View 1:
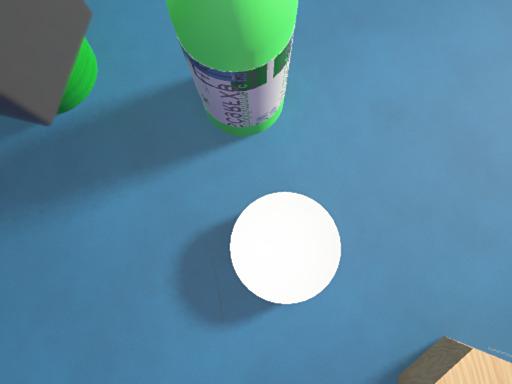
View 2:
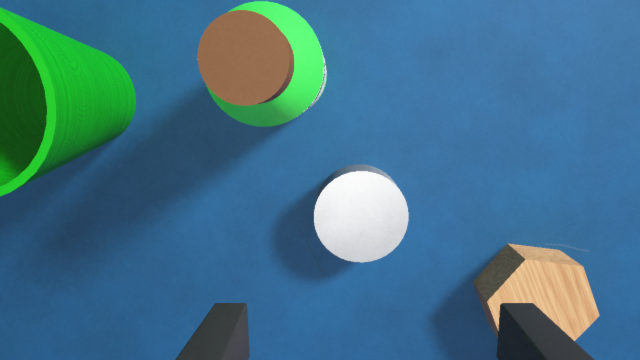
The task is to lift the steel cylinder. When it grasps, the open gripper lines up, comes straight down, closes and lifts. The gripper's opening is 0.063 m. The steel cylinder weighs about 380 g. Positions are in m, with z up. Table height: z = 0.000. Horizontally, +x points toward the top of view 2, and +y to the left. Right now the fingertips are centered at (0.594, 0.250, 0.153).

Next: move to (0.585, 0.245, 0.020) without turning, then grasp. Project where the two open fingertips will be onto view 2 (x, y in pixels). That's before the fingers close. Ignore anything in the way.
(304, 217) and (417, 216)

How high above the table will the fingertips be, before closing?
0.020 m

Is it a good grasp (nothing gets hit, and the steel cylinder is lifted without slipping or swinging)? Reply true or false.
true
